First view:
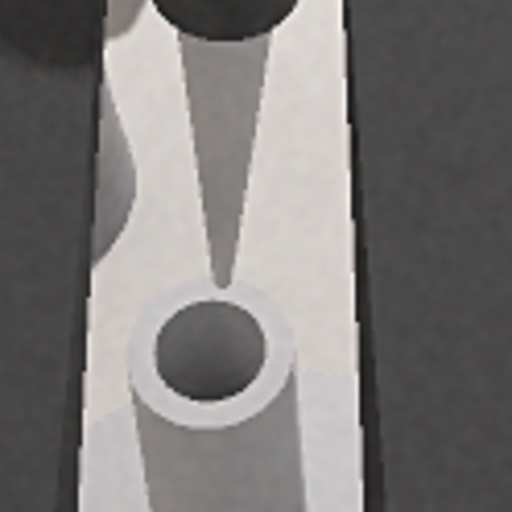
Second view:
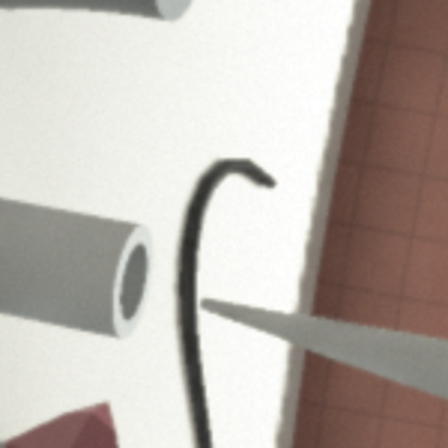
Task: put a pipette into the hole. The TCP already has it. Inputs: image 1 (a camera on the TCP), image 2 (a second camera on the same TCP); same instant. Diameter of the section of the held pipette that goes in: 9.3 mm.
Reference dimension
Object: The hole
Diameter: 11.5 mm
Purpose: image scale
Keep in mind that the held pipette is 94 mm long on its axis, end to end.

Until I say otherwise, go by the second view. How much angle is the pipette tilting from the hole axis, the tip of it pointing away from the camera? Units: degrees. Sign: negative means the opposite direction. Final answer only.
-1
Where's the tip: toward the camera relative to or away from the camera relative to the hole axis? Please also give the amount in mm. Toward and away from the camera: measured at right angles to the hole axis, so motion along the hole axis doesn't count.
1.8 mm away
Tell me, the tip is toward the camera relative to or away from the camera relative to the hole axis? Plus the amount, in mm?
1.8 mm away
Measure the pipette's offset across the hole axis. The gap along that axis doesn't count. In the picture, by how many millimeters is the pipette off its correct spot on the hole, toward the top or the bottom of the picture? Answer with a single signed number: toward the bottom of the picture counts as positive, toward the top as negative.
+1.1 mm
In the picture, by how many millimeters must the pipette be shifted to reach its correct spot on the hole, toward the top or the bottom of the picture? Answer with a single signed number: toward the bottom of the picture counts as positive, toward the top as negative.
-1.1 mm
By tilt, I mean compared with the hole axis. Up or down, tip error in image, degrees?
Up 4°
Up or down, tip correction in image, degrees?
Down 4°
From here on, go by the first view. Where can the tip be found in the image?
(222, 280)
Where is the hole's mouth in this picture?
(210, 350)
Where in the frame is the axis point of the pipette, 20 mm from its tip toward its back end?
(223, 154)
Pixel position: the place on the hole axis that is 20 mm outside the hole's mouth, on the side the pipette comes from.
(195, 226)
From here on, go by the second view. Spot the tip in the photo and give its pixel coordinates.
(201, 302)
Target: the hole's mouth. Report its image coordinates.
(134, 282)
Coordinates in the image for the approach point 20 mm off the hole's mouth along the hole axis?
(261, 306)
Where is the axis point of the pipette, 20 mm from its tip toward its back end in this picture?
(329, 338)
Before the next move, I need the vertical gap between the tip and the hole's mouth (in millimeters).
10.5
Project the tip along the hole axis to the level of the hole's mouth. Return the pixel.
(136, 290)
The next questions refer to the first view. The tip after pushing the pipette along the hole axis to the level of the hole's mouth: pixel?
(229, 343)
